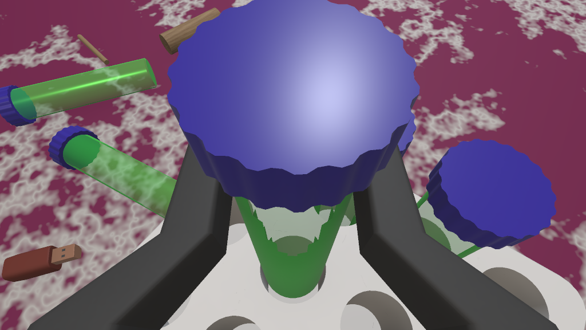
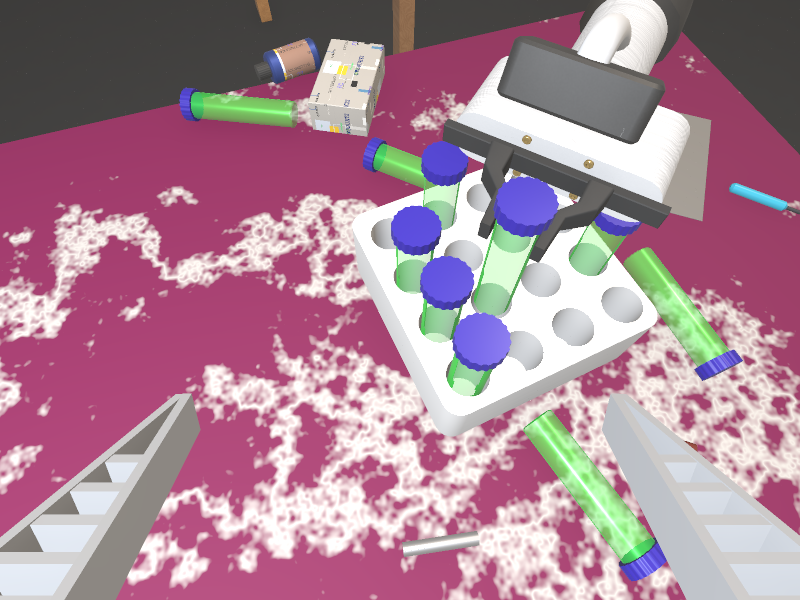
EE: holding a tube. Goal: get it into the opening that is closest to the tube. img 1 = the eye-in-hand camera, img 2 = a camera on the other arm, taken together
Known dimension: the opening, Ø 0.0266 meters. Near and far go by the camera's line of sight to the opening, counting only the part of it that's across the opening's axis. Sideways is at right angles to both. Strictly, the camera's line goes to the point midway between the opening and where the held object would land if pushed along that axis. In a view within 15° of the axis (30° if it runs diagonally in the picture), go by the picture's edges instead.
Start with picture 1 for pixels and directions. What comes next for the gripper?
It's lined up and straight, so slide it straight in.
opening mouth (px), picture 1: [293, 267]
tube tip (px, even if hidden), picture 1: [293, 267]
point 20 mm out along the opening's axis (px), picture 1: [292, 255]
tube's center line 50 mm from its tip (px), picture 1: [293, 224]
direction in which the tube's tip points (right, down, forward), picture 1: [0.00, 0.52, 0.86]
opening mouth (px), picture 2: [491, 300]
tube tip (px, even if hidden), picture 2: [491, 300]
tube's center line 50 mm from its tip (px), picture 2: [506, 259]
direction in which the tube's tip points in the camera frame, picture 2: [0.00, 0.45, 0.89]
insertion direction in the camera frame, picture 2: [-0.01, 0.46, 0.89]
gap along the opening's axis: 0.2 mm
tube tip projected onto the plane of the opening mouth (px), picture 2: [491, 300]
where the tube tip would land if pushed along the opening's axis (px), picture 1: [293, 267]
